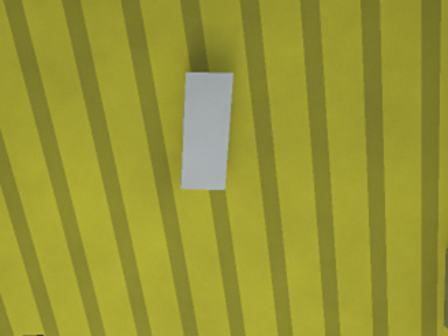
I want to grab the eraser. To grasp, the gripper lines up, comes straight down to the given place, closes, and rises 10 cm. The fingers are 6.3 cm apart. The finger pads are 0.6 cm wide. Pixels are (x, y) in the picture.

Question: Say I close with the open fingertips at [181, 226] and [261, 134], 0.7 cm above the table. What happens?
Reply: It slips out as the fingers close.
